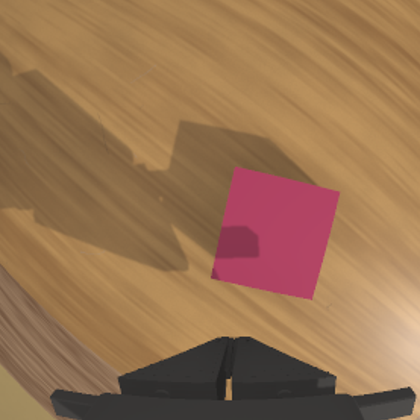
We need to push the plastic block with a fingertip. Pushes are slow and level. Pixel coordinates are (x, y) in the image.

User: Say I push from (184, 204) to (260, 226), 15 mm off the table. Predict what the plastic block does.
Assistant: It slides along with almost no turn.
